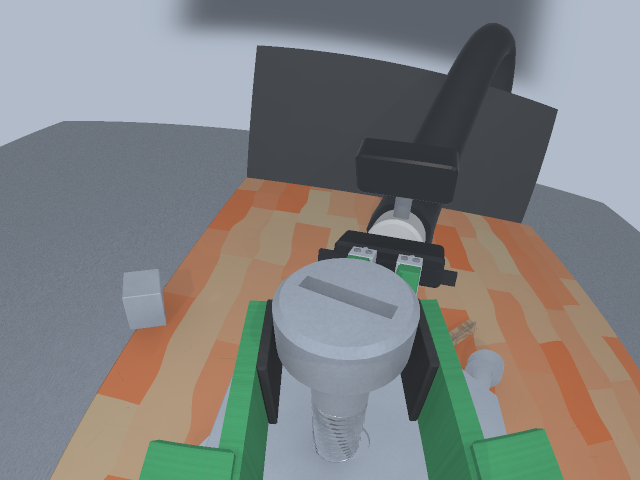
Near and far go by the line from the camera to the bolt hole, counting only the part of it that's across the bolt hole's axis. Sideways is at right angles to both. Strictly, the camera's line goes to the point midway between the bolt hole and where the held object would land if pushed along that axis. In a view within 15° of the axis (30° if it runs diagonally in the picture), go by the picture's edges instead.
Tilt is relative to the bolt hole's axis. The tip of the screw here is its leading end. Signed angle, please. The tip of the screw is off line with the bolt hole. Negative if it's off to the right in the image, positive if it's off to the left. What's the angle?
-6.3°
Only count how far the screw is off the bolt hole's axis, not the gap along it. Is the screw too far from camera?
No
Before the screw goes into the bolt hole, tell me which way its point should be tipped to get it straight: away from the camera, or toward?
Toward
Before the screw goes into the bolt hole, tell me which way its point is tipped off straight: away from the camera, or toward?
Away
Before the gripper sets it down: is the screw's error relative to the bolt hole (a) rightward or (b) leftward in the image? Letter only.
b
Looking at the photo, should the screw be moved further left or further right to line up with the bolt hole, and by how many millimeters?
Further right, 3.1 mm
